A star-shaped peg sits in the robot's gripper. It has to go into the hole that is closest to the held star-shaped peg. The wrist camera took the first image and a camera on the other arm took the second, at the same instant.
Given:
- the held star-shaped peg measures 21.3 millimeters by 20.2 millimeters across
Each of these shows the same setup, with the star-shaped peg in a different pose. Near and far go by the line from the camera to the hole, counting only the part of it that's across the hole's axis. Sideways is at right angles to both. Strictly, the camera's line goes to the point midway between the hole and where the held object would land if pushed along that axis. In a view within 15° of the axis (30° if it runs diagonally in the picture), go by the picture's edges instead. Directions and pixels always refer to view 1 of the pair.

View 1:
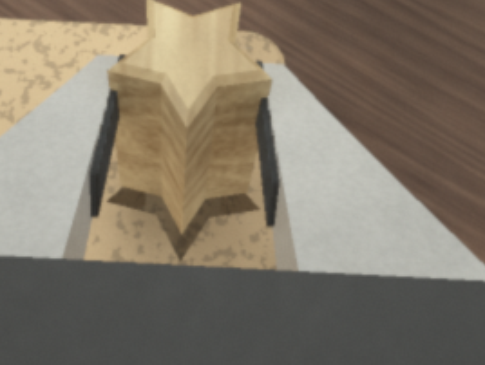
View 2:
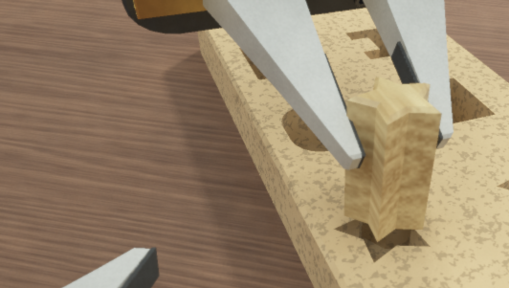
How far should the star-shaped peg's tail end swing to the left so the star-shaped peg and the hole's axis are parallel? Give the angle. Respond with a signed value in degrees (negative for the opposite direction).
0
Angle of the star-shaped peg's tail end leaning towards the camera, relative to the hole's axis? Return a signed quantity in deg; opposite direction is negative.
0
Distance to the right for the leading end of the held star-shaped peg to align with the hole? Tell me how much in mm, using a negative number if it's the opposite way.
0.0
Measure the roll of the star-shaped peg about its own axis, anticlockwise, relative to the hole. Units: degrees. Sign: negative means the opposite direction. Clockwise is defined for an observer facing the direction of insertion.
0
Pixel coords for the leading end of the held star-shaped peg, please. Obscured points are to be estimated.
(184, 172)

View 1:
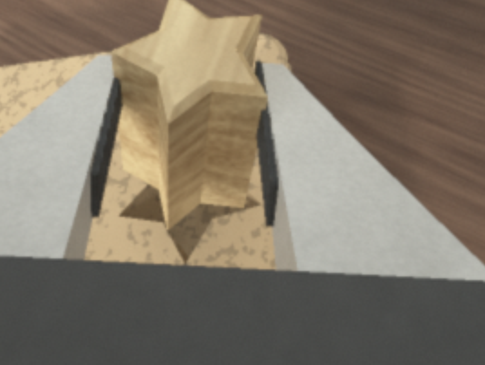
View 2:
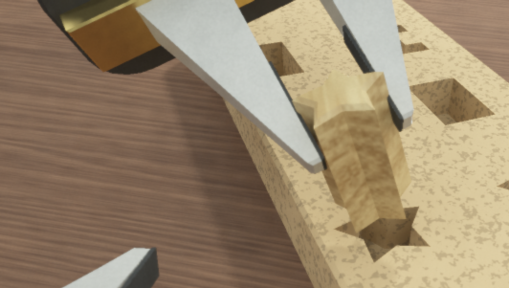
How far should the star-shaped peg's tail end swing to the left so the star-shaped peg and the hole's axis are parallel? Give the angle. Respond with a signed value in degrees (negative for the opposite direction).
+14
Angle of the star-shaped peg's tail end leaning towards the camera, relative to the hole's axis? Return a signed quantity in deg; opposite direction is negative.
+10
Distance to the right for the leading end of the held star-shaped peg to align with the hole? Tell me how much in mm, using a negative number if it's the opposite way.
-1.4
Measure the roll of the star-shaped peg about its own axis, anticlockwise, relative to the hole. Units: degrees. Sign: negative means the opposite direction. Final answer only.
-16
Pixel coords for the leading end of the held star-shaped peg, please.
(188, 173)

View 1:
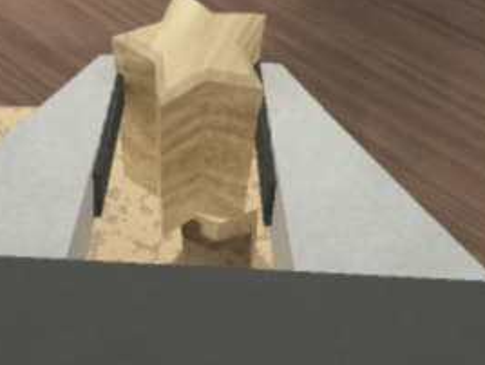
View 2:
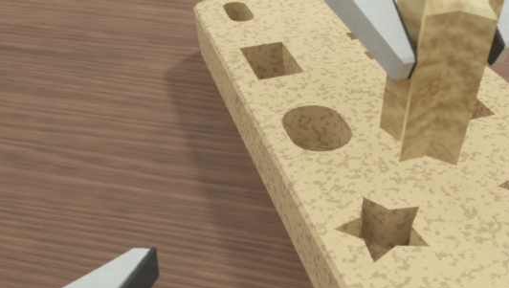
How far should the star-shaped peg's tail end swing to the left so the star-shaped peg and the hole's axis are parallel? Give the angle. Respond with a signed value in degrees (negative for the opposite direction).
-1
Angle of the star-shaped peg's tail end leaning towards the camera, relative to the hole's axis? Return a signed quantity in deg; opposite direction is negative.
-6
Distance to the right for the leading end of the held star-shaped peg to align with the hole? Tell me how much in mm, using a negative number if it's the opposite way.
+7.1
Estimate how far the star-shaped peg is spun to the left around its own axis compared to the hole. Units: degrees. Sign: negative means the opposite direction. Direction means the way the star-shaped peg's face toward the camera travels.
+23
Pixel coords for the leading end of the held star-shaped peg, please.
(189, 184)
